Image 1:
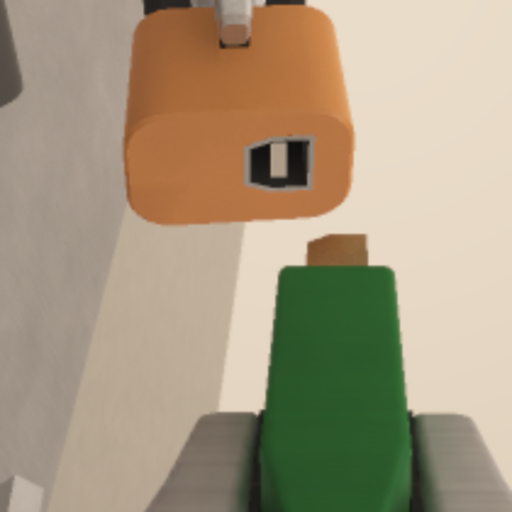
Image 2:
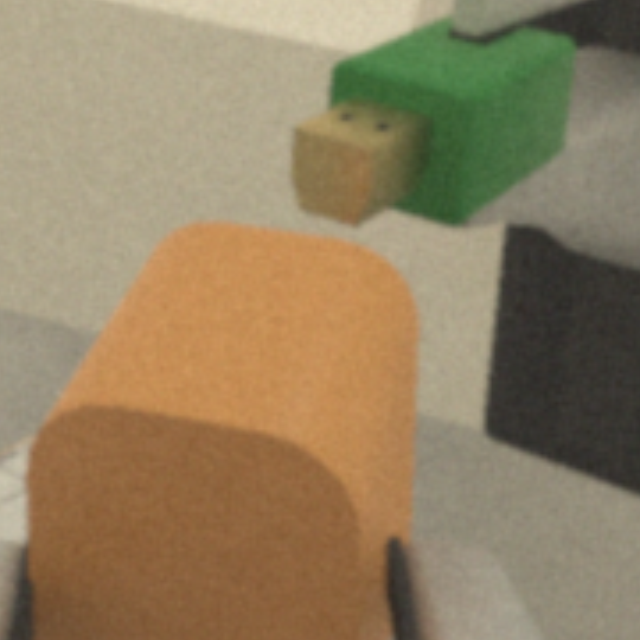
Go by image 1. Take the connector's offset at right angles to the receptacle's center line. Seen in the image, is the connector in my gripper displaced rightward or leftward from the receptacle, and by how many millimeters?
Rightward, 6.0 mm

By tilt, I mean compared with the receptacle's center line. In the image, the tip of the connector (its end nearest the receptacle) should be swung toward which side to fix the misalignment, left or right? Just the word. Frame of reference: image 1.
left

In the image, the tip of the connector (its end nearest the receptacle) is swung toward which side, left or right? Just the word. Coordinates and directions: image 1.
right

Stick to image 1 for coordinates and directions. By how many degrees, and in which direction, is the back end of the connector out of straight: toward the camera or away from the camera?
18°, toward the camera

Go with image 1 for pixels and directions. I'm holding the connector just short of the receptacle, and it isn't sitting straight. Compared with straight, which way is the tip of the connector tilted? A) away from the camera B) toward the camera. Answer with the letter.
A

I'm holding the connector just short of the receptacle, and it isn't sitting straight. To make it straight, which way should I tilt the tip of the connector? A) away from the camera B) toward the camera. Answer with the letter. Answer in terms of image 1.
B

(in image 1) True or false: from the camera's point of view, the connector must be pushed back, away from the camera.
False

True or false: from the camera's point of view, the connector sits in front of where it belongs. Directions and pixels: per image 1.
False

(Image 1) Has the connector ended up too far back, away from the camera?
Yes
